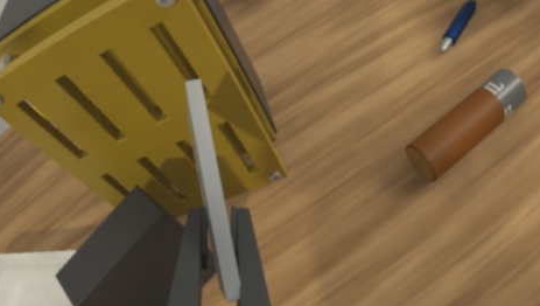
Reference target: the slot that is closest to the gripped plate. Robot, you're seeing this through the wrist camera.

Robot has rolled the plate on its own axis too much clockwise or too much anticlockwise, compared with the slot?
clockwise
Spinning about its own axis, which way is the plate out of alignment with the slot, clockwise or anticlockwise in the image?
It's out clockwise.
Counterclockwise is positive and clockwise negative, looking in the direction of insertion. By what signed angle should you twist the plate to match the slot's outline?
+22°
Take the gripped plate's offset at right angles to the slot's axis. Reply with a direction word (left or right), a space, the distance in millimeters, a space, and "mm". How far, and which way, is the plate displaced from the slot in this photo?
right 1 mm
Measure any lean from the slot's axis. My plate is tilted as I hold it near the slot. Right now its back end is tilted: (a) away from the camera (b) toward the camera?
a
